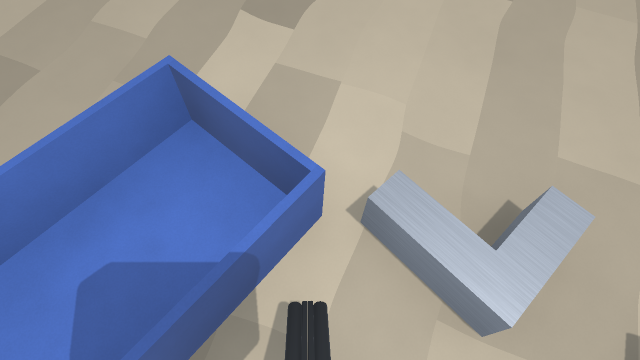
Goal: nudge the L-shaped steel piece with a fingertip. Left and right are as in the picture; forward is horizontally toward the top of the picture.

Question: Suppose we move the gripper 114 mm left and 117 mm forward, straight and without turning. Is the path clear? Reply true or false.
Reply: false

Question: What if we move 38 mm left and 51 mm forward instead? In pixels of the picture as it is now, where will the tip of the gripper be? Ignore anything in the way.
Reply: (226, 200)
